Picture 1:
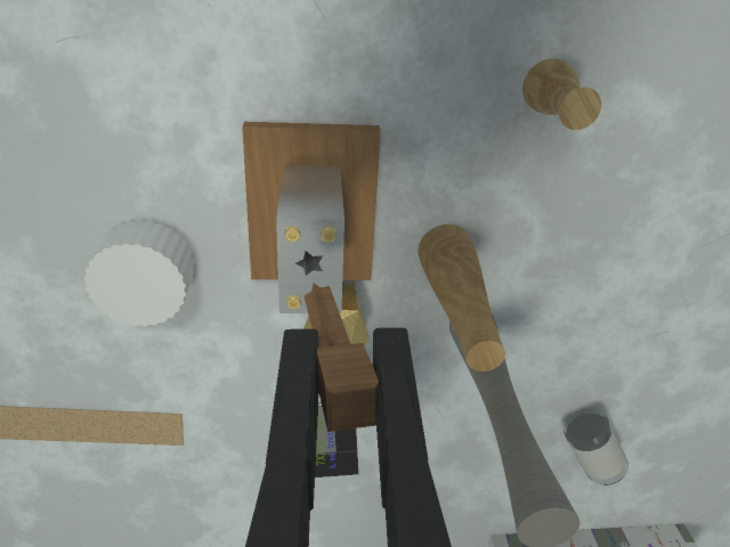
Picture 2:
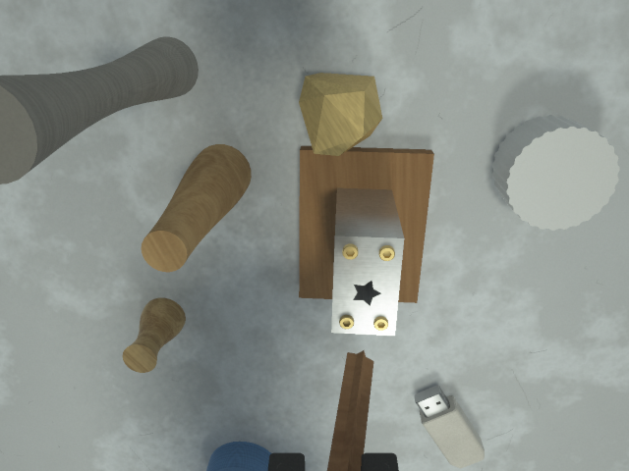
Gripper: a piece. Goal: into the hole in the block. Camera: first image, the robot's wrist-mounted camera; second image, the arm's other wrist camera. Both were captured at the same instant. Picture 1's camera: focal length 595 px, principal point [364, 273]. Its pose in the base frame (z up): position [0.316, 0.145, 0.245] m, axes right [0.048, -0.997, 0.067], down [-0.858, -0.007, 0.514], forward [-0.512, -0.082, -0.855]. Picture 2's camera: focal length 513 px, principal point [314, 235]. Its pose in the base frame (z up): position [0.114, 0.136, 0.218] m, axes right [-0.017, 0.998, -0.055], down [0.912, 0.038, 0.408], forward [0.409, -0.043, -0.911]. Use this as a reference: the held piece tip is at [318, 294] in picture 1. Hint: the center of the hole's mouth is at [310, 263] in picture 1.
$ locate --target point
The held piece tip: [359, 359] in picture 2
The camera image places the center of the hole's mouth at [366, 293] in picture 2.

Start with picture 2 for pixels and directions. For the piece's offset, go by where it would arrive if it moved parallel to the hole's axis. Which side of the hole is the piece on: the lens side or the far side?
the far side
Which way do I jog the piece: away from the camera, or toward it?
toward
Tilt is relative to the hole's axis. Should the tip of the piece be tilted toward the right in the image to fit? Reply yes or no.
no
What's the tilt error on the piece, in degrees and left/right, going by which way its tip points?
8° right
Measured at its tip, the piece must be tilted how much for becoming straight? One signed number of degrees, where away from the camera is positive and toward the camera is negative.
+9°
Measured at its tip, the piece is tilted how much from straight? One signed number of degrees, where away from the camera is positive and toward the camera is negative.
-9°
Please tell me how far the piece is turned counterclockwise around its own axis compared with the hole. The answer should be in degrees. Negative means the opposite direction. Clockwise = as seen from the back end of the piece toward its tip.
2
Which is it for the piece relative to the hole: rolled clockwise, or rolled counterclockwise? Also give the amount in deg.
2° counterclockwise
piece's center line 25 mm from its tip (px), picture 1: [329, 330]
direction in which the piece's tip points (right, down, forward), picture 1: [-0.19, -0.36, 0.91]
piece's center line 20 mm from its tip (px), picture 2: [351, 413]
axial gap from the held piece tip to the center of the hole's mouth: 0.0302 m
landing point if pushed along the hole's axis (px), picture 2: [357, 307]
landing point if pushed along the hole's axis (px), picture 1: [318, 248]
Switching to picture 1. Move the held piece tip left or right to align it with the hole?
left
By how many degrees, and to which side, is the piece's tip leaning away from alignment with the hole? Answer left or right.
7 degrees, left
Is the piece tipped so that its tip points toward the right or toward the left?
Its tip points toward the left.
